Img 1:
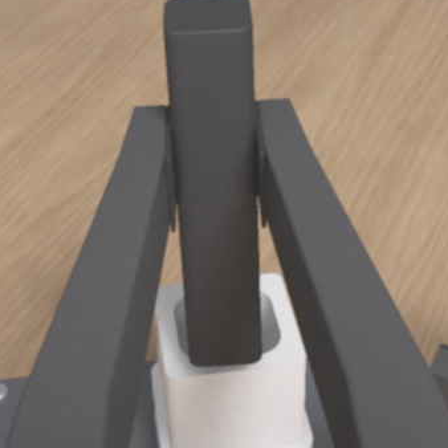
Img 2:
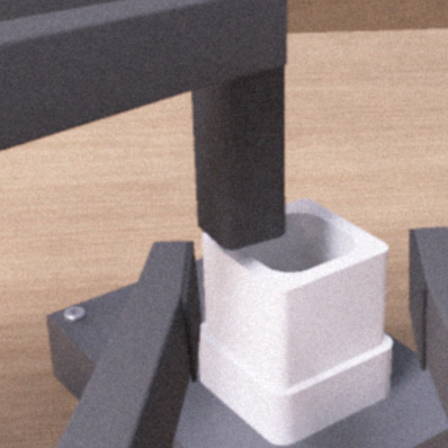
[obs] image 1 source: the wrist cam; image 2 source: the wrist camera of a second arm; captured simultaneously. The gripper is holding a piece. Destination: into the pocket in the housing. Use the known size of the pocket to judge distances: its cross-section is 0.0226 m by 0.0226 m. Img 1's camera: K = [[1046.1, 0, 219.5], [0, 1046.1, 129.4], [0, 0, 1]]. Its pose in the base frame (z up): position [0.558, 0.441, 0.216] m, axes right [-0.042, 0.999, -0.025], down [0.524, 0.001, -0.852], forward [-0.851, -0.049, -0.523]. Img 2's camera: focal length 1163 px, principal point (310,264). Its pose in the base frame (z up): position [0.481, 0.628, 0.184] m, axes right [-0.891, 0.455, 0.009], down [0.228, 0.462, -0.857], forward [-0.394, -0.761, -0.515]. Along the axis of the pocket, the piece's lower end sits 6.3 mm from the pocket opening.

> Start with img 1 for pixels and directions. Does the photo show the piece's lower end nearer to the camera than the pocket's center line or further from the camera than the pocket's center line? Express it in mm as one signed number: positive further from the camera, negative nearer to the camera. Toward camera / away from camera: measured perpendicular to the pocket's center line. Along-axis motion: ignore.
-13
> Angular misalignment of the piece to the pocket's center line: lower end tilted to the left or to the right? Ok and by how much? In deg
Right, 1°
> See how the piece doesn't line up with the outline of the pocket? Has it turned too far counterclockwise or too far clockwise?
clockwise
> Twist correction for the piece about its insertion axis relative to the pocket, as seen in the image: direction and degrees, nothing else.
counterclockwise 7°
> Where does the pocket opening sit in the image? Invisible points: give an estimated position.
(226,322)
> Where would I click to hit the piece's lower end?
(224,341)
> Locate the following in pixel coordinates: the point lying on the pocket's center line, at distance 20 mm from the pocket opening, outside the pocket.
(224,251)
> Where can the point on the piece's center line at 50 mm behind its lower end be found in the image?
(213,137)
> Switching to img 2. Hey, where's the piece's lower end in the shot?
(241,229)
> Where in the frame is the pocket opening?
(294,241)
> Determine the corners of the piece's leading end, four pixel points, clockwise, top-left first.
(192,223), (255,206), (290,235), (226,253)
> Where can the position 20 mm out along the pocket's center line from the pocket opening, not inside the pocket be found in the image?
(294,158)
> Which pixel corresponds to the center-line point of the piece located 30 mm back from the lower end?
(237,95)
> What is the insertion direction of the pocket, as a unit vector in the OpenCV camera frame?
[-0.01, 0.86, 0.52]
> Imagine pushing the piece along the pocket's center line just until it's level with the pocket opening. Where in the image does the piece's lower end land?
(241,255)
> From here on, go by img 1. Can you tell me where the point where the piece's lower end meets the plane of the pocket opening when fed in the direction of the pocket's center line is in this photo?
(225,363)
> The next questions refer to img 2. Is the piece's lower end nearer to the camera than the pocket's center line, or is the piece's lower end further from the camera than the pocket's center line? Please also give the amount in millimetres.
Nearer, 6 mm
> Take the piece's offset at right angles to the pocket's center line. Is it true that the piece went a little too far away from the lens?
No
